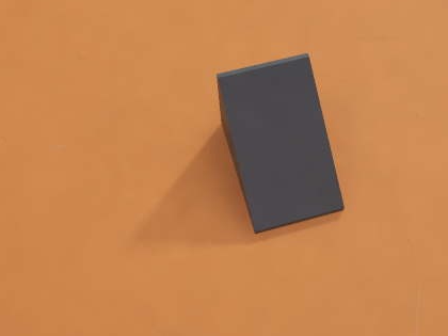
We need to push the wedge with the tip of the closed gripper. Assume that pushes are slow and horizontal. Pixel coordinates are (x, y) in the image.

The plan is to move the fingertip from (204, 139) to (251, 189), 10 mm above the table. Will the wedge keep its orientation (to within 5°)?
No
